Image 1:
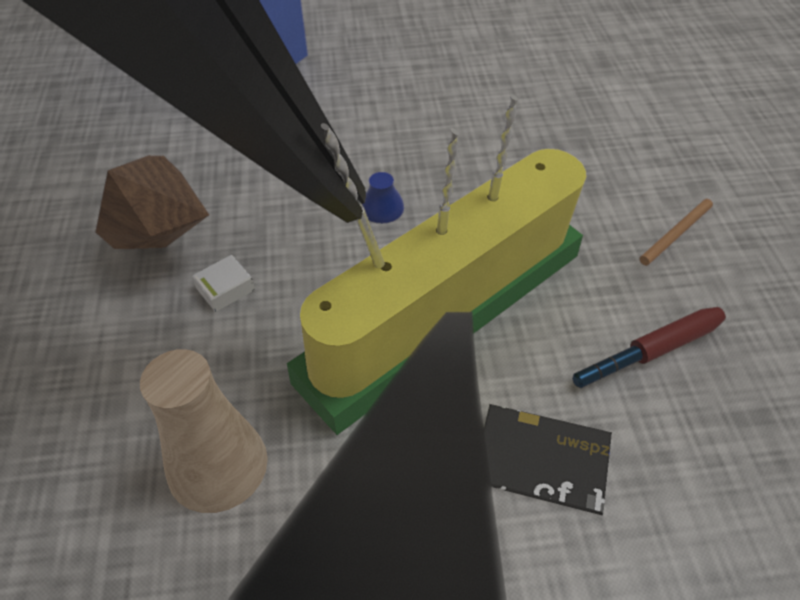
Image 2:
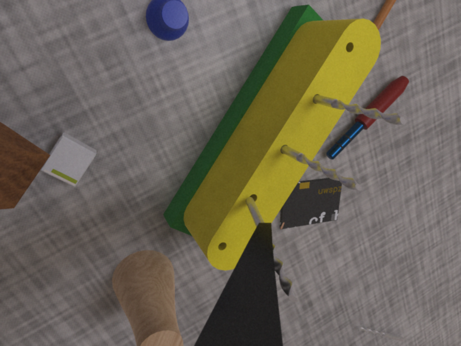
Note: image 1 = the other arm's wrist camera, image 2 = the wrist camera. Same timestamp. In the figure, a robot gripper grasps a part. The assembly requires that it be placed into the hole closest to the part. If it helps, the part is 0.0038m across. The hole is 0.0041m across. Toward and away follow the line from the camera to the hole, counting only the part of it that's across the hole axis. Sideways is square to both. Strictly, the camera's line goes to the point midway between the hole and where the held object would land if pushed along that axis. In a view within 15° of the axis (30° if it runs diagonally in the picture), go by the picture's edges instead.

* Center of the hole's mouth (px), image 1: (385, 266)
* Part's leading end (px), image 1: (379, 264)
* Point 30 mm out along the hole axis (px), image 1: (388, 207)
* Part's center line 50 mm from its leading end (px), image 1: (337, 158)
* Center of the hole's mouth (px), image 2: (253, 198)
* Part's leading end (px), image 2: (249, 200)
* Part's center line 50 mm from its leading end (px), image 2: (281, 272)
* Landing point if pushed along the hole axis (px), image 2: (248, 199)
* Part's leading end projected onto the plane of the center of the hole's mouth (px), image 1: (379, 265)
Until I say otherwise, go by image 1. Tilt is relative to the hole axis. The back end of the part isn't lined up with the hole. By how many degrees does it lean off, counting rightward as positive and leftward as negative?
-15°
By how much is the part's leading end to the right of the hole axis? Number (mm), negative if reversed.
-2
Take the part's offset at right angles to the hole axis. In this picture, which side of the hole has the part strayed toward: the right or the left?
It has strayed toward the left.
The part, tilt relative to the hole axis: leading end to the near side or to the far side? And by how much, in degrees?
Near side, 1°
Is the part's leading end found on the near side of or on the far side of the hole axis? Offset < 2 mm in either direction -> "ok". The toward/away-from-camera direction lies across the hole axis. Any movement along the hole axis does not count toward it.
ok
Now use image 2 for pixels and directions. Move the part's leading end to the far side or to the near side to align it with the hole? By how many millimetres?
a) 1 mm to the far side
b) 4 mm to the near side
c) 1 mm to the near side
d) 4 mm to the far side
a
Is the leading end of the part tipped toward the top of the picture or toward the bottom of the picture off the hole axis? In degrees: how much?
Up, 12°
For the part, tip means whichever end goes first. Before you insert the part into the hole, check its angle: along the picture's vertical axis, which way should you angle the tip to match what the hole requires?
Down
